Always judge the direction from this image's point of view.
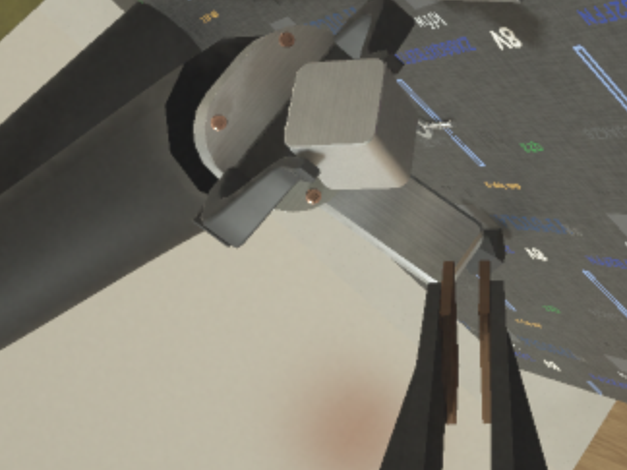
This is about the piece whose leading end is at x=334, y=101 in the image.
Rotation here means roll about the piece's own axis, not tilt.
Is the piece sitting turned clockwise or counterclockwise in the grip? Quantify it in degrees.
counterclockwise, 31°
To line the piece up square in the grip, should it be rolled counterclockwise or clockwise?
clockwise
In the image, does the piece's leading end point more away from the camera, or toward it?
toward
